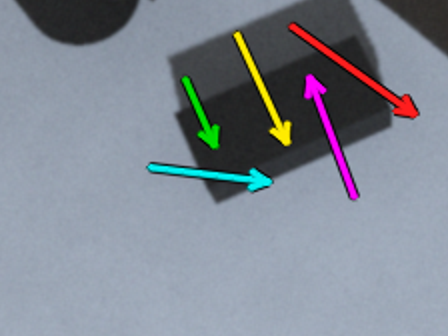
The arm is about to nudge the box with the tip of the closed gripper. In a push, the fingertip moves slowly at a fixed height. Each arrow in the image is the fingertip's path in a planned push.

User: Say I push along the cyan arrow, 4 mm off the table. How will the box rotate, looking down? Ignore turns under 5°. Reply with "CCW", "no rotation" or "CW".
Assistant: CCW
